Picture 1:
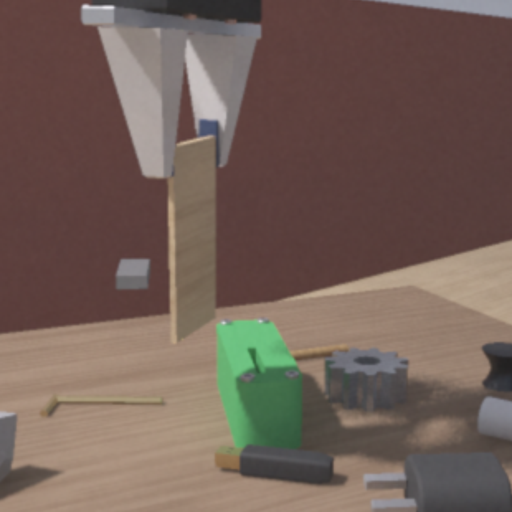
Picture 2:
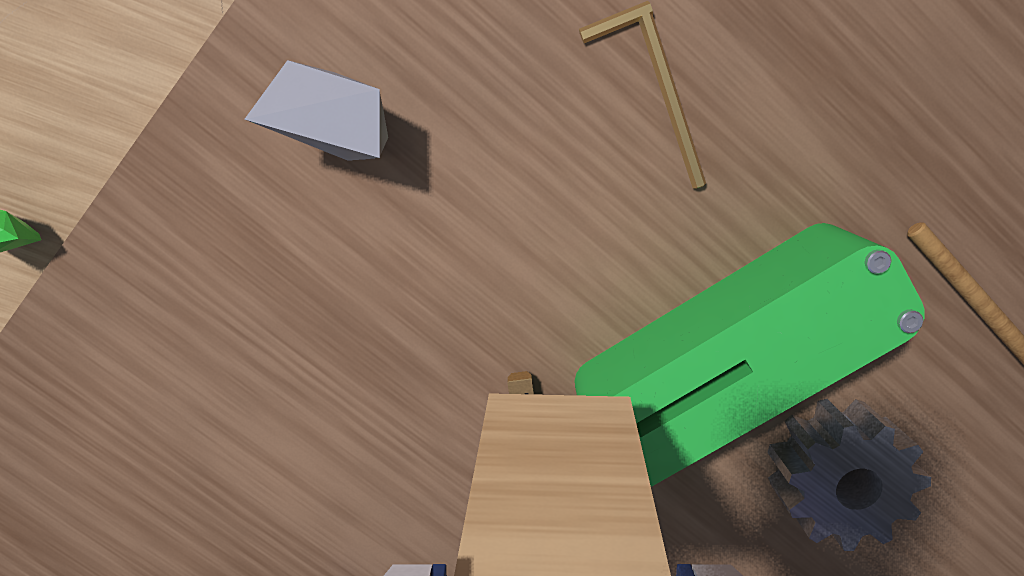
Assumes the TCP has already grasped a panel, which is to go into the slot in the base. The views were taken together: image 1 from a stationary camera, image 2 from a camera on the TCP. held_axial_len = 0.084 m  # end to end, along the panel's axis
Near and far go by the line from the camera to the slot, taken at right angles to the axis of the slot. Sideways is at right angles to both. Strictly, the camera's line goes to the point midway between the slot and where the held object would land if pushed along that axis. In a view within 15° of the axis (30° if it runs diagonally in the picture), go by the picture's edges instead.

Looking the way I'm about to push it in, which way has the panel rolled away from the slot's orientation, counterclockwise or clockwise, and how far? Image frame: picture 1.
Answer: Clockwise, 33°.
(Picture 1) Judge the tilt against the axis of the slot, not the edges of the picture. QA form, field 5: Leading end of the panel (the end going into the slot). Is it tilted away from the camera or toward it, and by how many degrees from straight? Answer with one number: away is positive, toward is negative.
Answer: 4°
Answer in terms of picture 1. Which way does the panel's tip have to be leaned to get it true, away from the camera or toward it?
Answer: Toward
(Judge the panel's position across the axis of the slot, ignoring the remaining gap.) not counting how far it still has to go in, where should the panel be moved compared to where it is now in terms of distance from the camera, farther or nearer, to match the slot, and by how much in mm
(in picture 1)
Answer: farther, 31.0 mm
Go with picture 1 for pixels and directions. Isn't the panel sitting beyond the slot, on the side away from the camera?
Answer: No
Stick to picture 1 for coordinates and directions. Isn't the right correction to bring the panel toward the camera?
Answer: No
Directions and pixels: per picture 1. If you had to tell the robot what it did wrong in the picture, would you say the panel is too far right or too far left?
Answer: I'd say it's too far left.
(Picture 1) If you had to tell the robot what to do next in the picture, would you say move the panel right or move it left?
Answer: I'd say move it right.
